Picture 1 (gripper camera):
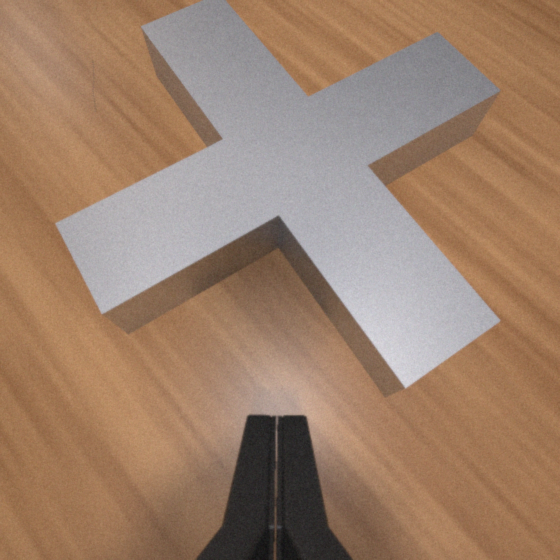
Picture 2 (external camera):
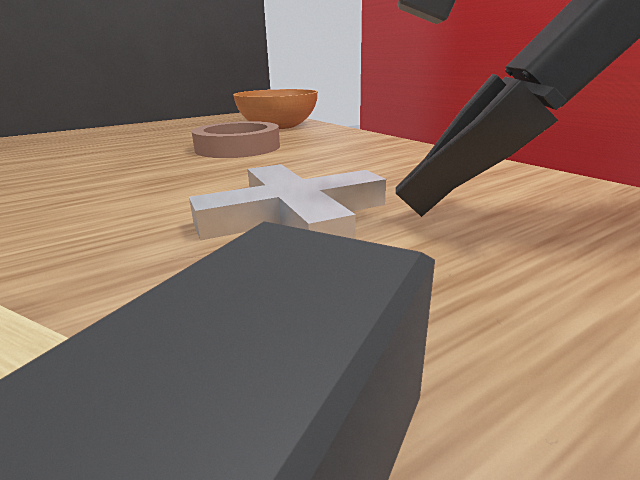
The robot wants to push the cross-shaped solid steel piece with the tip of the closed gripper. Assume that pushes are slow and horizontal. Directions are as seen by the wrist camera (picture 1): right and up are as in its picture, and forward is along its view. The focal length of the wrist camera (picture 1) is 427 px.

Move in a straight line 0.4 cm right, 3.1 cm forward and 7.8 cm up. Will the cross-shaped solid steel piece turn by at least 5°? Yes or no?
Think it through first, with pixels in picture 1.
The push goes from (276, 458) to (290, 151).
In picture 1, it goes mostly up.
The center of mass is at (293, 173). Projected to the push's height, it's at (293, 166).
The push's line passes through the center of mass.
Pushing up, through the center of mass, slides it with almost no turn.
Answer: No
